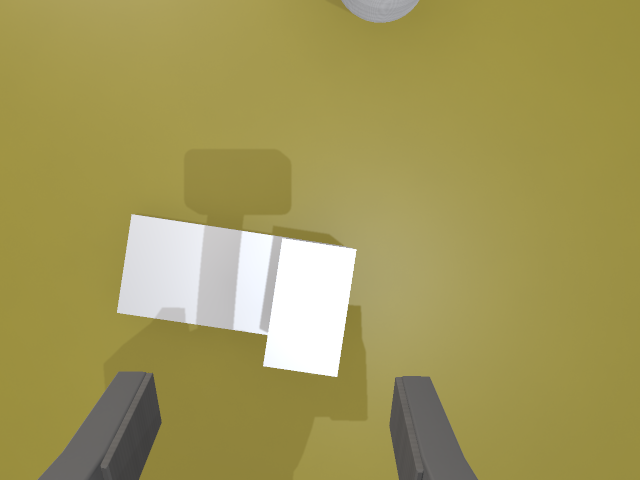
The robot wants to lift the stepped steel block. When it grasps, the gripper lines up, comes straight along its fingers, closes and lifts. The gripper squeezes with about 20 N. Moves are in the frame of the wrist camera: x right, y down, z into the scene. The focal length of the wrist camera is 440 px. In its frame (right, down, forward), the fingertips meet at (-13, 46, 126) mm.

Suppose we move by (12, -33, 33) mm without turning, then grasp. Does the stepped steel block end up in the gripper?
Yes.
